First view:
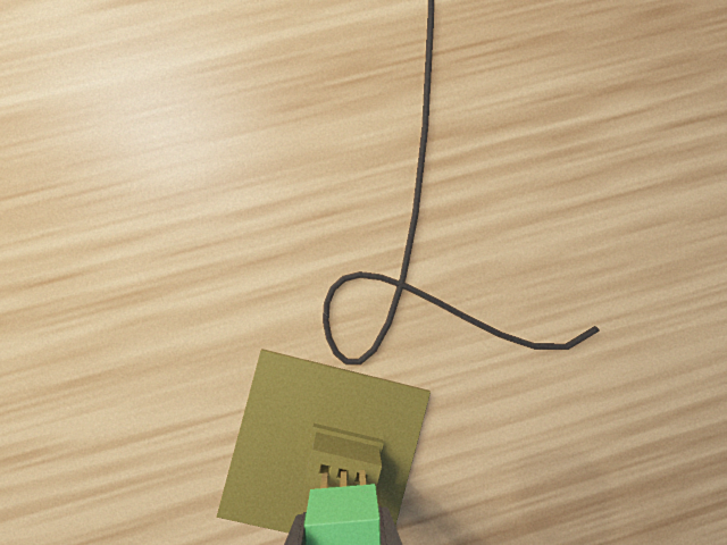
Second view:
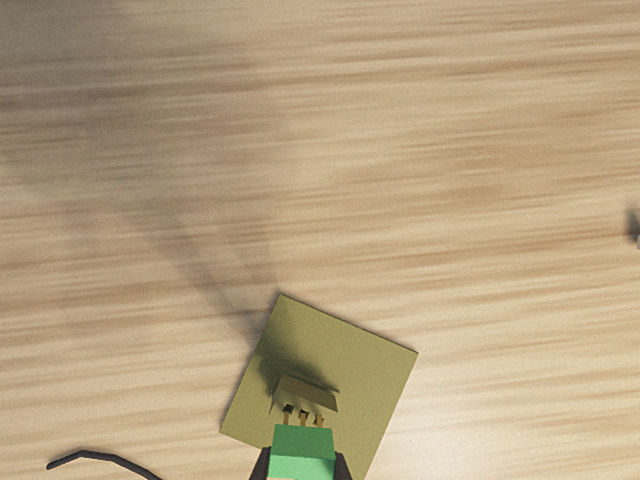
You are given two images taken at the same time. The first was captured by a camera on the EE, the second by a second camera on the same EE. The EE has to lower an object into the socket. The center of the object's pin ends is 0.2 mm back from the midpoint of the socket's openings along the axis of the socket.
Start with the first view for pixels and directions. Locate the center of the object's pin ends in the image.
[343, 474]
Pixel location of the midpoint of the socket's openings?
[343, 474]
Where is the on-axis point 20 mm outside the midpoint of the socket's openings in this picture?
[342, 506]
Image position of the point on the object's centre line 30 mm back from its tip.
[342, 527]
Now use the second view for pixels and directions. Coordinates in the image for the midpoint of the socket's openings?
[303, 415]
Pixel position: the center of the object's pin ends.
[302, 415]
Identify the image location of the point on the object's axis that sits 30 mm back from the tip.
[301, 461]
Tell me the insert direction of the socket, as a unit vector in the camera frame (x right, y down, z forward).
[-0.05, 0.00, 1.00]
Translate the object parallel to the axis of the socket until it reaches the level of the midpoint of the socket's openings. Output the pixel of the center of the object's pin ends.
[302, 415]
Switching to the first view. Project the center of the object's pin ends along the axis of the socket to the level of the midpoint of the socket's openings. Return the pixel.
[343, 474]
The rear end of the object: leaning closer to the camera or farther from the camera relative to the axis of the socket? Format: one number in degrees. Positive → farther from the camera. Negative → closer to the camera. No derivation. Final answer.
0
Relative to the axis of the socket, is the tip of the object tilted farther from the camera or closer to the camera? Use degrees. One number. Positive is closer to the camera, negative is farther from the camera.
0
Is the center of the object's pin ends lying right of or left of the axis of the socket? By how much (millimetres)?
Right, 0.3 mm
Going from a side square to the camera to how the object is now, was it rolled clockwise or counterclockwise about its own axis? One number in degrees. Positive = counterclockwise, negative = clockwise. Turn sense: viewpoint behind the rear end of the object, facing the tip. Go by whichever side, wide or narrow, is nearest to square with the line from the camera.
3
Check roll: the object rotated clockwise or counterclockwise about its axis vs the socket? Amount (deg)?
Counterclockwise, 17 degrees
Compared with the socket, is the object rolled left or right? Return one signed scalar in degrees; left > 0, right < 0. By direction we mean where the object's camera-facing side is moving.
17
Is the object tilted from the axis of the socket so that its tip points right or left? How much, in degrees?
0 degrees
